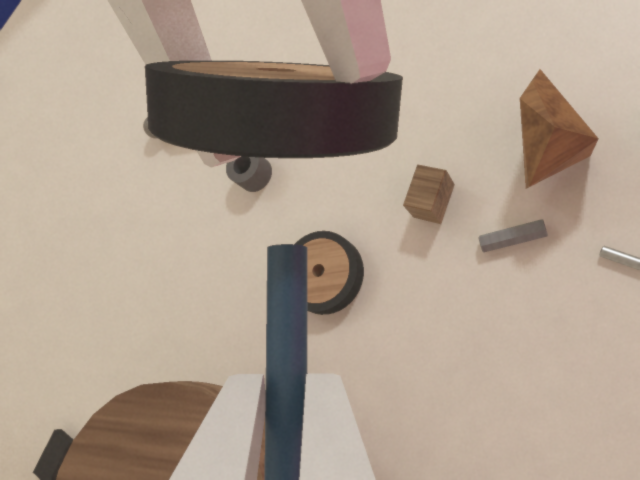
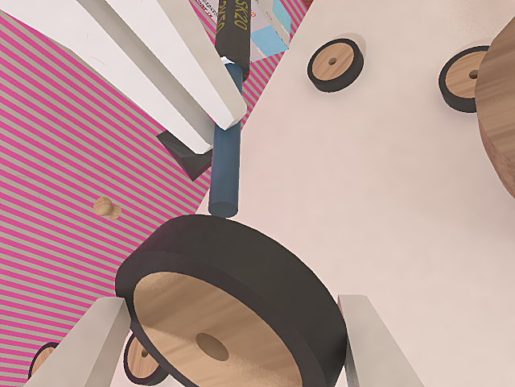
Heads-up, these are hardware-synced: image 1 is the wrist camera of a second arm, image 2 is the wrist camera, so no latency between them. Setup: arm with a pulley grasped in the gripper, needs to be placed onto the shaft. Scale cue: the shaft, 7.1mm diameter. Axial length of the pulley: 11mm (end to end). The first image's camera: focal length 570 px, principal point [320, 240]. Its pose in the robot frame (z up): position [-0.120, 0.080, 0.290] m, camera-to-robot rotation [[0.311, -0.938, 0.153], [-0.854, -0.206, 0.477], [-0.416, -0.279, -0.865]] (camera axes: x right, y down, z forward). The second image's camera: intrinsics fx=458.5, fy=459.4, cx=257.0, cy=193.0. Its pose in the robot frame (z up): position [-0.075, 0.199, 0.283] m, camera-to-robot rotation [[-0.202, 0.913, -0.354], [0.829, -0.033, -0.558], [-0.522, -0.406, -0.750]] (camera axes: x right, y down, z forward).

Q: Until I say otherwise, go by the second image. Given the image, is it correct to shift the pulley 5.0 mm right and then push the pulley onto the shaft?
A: Not yet. That move goes the wrong way. Swing the pulley's tail end 29° right and 14° away from the camera, pivoting on its leading end. Shift the pulley 5.0 mm left. Then push it straight on.
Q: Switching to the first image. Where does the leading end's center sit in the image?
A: [275, 132]
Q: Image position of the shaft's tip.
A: [287, 247]
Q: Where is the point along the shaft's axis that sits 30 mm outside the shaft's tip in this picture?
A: [288, 88]
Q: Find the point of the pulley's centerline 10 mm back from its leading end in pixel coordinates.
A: [276, 78]
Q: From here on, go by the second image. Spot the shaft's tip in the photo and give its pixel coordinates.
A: [223, 210]
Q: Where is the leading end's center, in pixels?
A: [241, 303]
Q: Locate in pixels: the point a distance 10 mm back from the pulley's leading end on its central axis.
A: [216, 341]
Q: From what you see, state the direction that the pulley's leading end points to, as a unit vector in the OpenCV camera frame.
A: [0.47, -0.55, 0.70]
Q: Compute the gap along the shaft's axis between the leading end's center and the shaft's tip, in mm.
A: 23.0 mm
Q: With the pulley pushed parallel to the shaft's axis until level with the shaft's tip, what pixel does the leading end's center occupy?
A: [244, 210]
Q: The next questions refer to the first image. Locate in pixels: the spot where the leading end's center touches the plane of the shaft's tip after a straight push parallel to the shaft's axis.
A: [274, 251]
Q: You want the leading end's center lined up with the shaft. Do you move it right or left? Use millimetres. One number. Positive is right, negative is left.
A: 2.4
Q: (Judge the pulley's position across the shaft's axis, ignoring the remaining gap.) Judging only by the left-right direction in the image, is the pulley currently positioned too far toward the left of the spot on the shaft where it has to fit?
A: Yes
